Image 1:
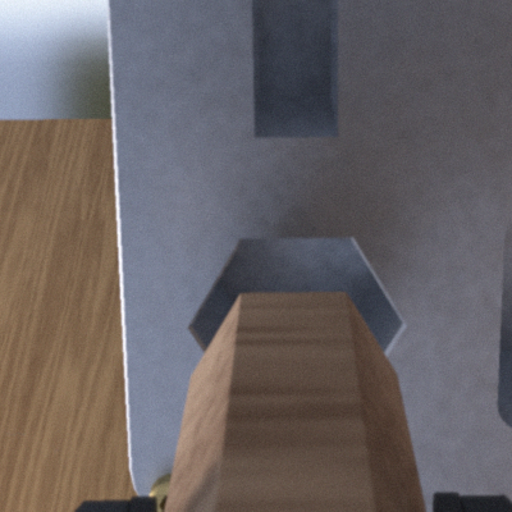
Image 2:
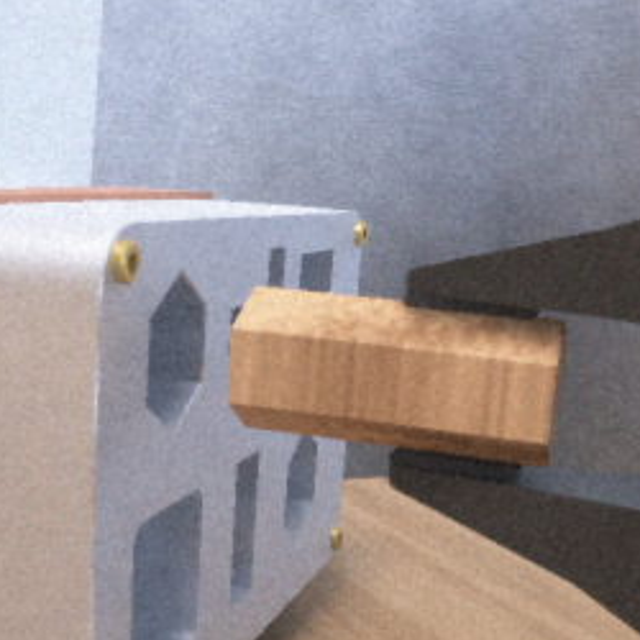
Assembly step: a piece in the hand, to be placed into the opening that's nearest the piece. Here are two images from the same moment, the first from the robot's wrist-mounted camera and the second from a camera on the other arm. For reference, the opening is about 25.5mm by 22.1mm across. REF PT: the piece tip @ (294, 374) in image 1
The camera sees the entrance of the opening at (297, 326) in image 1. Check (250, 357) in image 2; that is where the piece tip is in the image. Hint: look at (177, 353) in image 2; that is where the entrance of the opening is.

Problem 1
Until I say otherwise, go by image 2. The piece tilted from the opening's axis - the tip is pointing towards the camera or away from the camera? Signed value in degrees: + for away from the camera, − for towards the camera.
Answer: 0
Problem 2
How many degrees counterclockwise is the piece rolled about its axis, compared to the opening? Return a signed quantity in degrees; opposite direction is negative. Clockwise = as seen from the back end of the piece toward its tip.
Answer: 0
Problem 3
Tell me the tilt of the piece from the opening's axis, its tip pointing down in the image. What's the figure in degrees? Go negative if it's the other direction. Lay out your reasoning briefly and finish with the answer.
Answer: Tip at (250, 357)
30 mm back along its center line: (443, 380)
If it were straight, that would be at (443, 380)
The difference has a component of 0.1 px down in the image
At about 6.8 px/mm, that's 0.1 / 6.8 = 0.0 mm
Its back end leans asin(0.0 / 30) = 0° that way
Final answer: 0
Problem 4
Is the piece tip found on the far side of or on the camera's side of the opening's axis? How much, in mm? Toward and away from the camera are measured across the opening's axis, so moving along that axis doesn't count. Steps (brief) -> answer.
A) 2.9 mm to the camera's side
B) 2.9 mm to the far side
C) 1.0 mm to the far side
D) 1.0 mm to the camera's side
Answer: Image 2: tip at (250, 357), opening at (177, 353)
Image 1: tip at (294, 374), opening at (297, 326)
Let g be the gap along the axis, d the offset away from image 2's camera, and s the offset downward in image 2
s ≈ -0.6 mm
In image 2 it looks 11.1 mm out along the axis: 0.93 g + 0.37 d = 11.1
In image 1 it looks 4.8 mm out along the axis: 0.5 g - 0.85 d + 0.15 s = 4.8
Solving: g = 11.5 mm, d = 1.0 mm
Final answer: C
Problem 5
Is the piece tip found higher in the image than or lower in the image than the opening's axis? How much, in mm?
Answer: Higher, 0.6 mm
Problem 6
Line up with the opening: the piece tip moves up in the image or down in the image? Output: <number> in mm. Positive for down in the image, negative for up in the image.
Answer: 0.6
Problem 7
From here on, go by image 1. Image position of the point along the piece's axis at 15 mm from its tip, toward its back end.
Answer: (294, 473)
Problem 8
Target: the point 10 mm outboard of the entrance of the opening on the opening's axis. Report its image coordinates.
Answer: (298, 375)
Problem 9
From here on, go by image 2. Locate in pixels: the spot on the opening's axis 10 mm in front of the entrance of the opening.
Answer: (238, 359)
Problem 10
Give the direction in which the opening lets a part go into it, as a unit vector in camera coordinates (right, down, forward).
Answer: [-0.96, -0.14, 0.23]
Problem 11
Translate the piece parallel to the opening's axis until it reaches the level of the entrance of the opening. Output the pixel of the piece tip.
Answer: (180, 349)
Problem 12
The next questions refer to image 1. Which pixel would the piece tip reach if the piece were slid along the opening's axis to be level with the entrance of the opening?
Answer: (293, 318)
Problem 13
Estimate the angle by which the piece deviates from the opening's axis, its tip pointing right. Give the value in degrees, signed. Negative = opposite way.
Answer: 0
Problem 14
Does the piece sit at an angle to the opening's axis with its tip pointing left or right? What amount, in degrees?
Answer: 0°
